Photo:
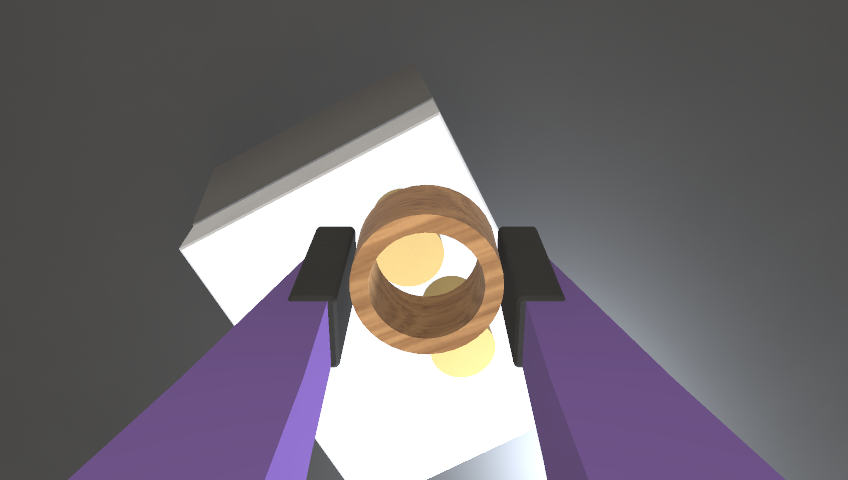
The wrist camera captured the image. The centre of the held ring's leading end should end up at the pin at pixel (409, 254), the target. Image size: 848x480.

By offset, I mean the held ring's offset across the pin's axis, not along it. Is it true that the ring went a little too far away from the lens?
No

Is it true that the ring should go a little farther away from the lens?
Yes

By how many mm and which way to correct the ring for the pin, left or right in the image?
4 mm left

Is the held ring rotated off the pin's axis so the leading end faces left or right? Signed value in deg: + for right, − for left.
5
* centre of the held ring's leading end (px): [426, 249]
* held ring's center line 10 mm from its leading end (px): [426, 271]
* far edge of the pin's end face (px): [415, 285]
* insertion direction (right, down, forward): [-0.09, -0.37, 0.93]
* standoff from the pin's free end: 24 mm
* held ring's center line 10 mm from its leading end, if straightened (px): [431, 271]
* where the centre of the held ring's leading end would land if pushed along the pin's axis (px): [417, 210]
